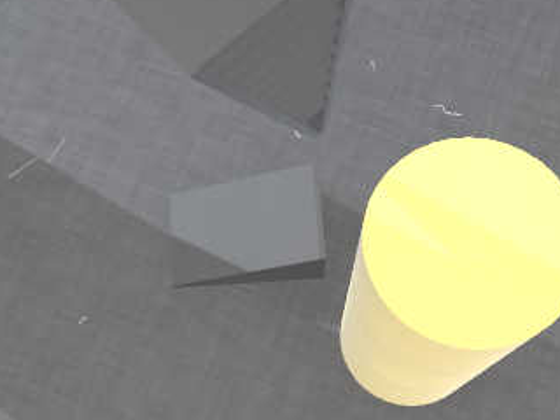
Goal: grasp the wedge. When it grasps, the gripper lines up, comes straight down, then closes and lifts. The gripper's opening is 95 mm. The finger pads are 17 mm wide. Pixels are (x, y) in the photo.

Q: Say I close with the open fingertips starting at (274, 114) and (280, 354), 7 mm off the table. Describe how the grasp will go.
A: It's held firmly, and lifts cleanly.
